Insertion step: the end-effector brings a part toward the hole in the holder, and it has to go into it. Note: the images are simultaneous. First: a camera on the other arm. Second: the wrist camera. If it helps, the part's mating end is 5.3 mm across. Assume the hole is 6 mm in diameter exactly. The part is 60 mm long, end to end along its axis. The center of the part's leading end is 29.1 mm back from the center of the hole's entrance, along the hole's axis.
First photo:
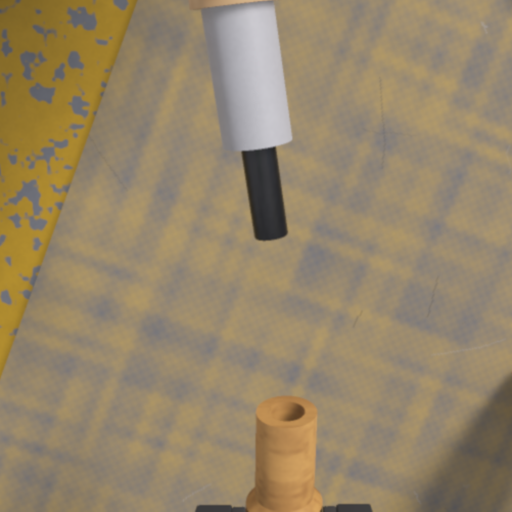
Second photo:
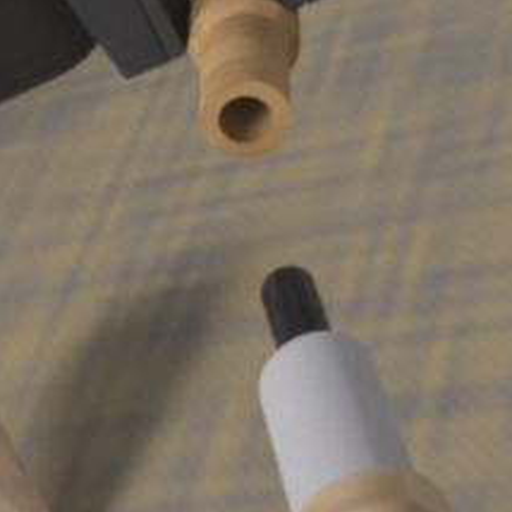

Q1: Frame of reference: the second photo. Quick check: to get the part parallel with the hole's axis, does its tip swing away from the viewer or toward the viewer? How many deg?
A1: 2° toward
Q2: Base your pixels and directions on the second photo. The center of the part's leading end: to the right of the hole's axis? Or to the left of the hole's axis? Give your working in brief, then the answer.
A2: Tip at x=287, y=287, hole at x=245, y=119
Gap along the axis ≈ 29.1 mm
Pushed straight in, it lands at x=281, y=127
Its miss has a component of 35.2 px to the right
Scale that way ≈ 9.22 px/mm
Offset = 35.2 / 9.22 = 3.8 mm
Answer: right
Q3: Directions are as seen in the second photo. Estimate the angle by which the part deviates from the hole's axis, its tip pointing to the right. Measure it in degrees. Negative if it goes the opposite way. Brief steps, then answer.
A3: Tip at x=287, y=287
20 mm back along its center line: x=330, y=419
If it were straight, that would be at x=292, y=428
The difference has a component of 37.7 px to the right
At about 11.69 px/mm, that's 37.7 / 11.69 = 3.2 mm
Its rear end leans asin(3.2 / 20) = 9° that way, so its tip points to the left
Answer: -9
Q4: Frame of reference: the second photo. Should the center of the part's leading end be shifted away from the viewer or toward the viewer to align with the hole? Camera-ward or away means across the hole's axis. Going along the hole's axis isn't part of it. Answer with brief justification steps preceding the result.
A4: The second photo: tip at x=287, y=287, hole at x=245, y=119
The first photo: tip at x=271, y=235, hole at x=286, y=411
Let g be the gap along the axis, d the offset away from the second photo's camera, and s the offset to the right in the second photo
s ≈ 3.8 mm
In the second photo it looks 16.0 mm out along the axis: 0.52 g + 0.85 d - 0.02 s = 16.0
In the first photo it looks 26.3 mm out along the axis: 0.86 g + 0.47 d + 0.2 s = 26.3
Solving: g = 29.1 mm, d = 1.1 mm
Answer: toward
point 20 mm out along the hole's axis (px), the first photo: x=289, y=297
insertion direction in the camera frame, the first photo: [-0.05, 0.96, 0.29]
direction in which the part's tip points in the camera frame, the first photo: [0.12, 0.96, 0.26]
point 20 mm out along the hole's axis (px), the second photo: x=246, y=225
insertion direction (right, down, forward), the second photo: [-0.14, -0.44, 0.89]
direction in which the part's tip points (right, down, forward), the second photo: [-0.30, -0.41, 0.86]
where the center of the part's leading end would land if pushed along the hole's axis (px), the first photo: x=268, y=403
